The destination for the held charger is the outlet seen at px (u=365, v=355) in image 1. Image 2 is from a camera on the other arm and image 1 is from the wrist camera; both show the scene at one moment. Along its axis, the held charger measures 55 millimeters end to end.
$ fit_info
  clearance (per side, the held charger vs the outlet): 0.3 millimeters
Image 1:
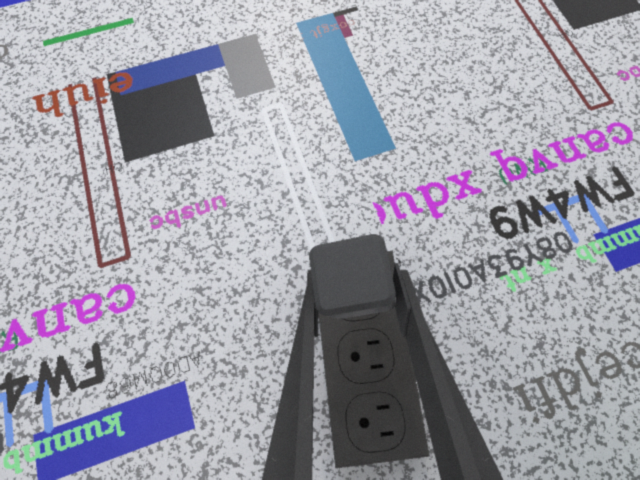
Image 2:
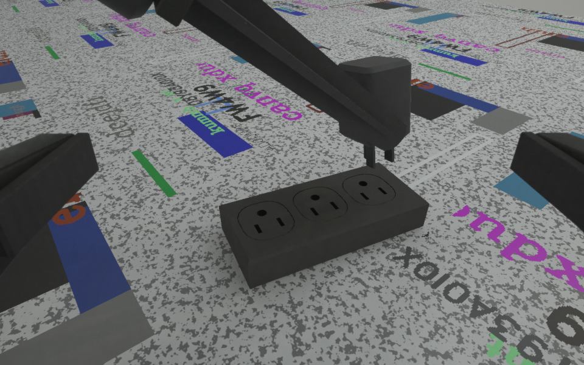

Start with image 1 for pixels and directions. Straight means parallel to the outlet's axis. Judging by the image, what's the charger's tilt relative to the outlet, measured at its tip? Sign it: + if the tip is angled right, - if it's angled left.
11.3°

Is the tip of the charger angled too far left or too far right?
Too far right

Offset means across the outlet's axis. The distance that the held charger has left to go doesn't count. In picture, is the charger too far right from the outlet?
No

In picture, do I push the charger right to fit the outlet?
Yes

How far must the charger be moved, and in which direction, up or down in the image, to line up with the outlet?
33.2 mm down

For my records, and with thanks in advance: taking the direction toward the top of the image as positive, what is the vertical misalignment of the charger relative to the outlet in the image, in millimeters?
+33.2 mm

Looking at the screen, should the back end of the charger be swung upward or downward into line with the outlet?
upward

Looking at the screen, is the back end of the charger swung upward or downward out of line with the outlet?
downward

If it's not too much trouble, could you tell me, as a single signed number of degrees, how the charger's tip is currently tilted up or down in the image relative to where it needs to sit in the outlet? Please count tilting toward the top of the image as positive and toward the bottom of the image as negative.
+3.8°
